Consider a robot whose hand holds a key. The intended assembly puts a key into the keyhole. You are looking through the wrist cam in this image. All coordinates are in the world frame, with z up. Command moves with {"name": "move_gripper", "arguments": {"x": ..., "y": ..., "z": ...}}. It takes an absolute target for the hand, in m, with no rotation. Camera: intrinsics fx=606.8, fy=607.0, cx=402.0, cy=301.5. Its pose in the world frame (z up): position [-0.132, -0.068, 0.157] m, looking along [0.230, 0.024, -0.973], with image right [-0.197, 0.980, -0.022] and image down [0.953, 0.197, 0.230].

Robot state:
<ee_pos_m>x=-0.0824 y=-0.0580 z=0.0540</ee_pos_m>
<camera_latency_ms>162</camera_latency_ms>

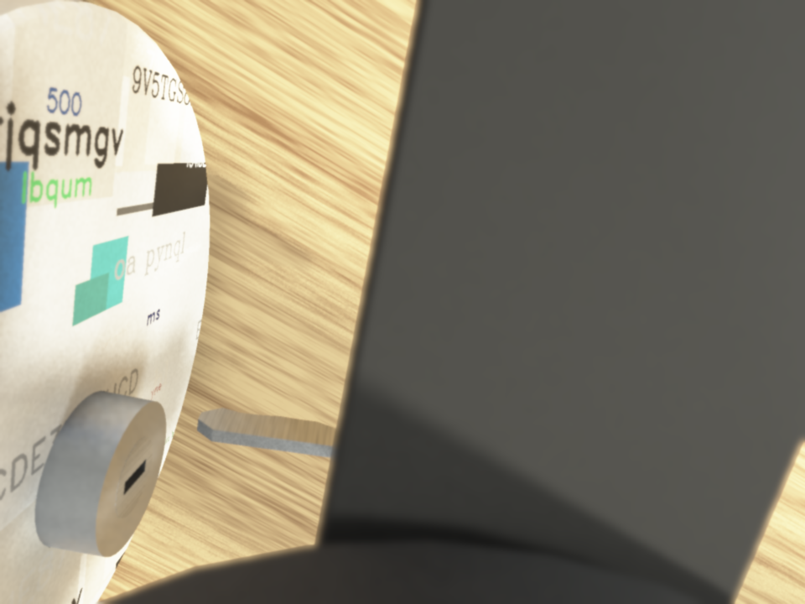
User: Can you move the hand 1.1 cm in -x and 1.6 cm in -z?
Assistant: {"name": "move_gripper", "arguments": {"x": -0.0934, "y": -0.0580, "z": 0.0380}}

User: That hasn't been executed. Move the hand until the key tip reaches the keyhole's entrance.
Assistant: {"name": "move_gripper", "arguments": {"x": -0.0695, "y": -0.0679, "z": 0.0536}}
